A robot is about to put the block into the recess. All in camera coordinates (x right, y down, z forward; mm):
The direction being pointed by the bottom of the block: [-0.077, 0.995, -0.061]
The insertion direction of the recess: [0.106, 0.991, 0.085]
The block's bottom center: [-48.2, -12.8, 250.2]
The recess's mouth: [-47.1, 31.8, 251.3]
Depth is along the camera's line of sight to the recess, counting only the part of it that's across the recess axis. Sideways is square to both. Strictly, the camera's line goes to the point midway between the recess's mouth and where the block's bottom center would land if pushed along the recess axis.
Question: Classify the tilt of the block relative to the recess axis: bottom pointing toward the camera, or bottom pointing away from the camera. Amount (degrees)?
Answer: Toward, 6°

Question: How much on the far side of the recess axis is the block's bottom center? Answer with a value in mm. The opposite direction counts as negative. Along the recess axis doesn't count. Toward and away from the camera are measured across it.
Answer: 1.9

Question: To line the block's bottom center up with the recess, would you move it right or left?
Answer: Left

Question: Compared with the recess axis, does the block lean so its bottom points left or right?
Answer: Left
